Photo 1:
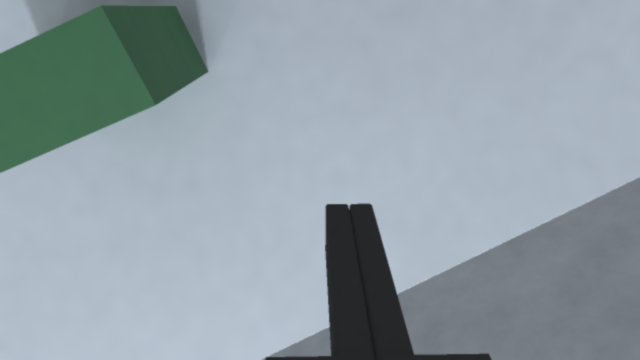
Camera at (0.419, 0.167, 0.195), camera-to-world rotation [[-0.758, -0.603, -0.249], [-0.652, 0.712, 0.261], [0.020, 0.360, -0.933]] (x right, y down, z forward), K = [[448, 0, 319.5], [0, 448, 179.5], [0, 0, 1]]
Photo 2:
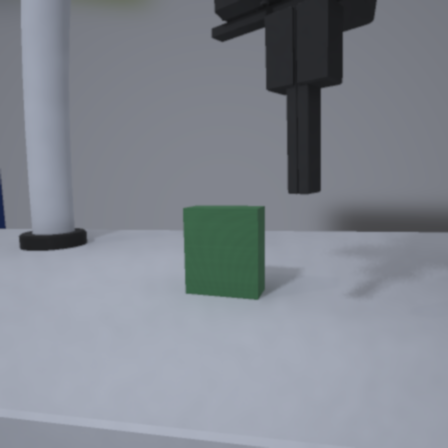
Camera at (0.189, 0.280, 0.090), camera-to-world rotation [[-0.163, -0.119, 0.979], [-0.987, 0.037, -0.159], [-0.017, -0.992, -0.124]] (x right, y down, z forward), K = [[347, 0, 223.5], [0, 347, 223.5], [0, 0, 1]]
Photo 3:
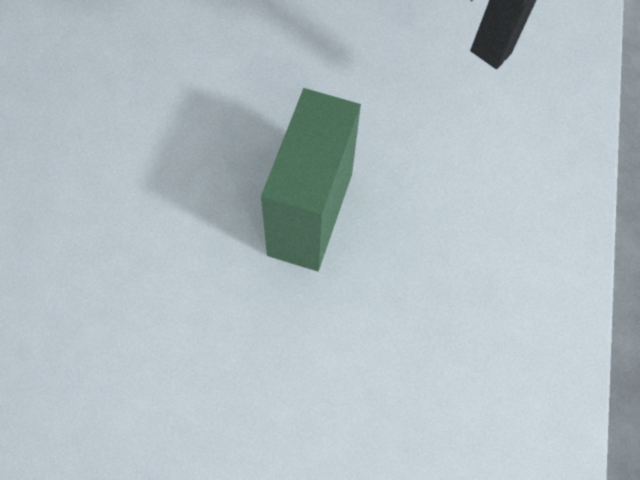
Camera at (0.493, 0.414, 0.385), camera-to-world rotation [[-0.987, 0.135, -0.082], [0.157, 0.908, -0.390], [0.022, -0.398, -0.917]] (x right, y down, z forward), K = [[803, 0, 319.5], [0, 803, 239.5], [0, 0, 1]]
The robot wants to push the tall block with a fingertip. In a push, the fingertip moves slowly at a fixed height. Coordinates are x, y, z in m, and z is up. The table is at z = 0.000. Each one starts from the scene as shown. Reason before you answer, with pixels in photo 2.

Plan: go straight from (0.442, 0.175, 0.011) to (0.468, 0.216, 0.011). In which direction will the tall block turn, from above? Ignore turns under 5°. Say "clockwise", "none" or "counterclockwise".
Center of mass: (225, 249)
Path: (304, 280) to (246, 274)
Looking along the push, its line passes 0.016 m right of the center of mass.
Pushing on the right turns it counterclockwise.
Answer: counterclockwise

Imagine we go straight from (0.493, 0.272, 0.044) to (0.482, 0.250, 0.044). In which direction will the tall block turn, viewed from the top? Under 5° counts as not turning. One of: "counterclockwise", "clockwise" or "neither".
Center of mass: (225, 249)
Path: (177, 234) to (204, 235)
Looking along the push, its line passes 0.012 m left of the center of mass.
Pushing on the left turns it clockwise.
Answer: clockwise
